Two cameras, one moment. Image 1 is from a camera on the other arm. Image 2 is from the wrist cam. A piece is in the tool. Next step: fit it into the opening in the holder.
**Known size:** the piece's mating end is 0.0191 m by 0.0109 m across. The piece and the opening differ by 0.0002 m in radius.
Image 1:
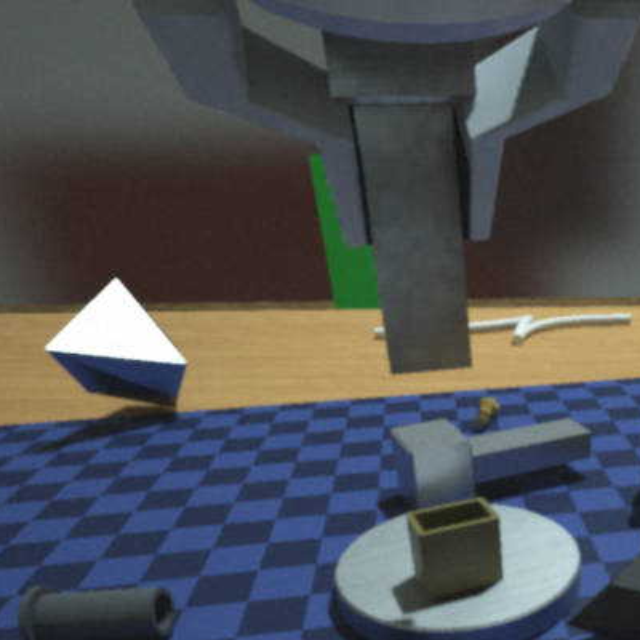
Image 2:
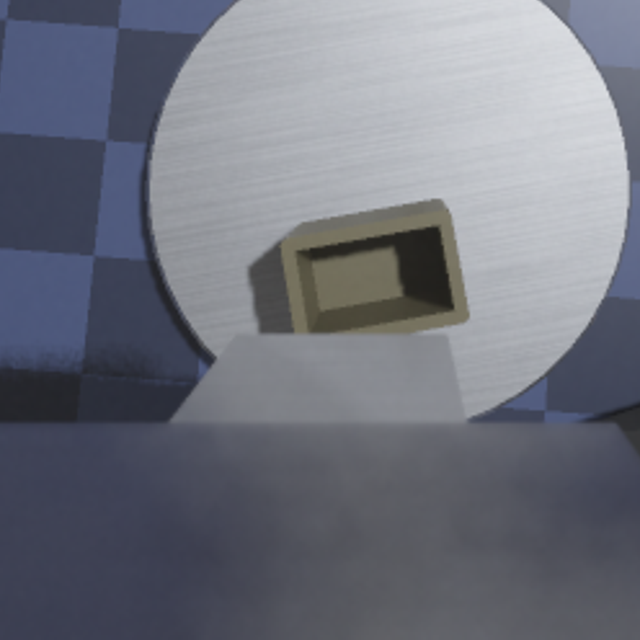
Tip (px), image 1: x=429, y=365
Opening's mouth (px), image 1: x=452, y=515
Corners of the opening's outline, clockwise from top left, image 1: x=412, y=514, x=478, y=500, x=492, y=516, x=424, y=531
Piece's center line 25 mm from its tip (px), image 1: x=417, y=252
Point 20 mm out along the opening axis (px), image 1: x=445, y=447
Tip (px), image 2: x=341, y=397
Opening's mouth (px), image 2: x=374, y=280
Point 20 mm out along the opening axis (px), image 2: x=370, y=309
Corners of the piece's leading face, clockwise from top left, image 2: x=235, y=334, x=447, y=334, x=448, y=460, x=233, y=460
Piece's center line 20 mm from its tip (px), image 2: x=324, y=477
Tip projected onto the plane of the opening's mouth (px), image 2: x=360, y=307
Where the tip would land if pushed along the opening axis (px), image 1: x=447, y=521

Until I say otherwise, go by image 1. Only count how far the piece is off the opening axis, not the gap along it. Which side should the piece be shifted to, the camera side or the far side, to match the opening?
The far side, 3.5 mm.

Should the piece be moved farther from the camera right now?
Yes

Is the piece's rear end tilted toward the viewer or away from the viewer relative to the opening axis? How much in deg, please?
0°

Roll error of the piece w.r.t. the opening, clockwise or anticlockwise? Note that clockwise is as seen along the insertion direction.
Clockwise
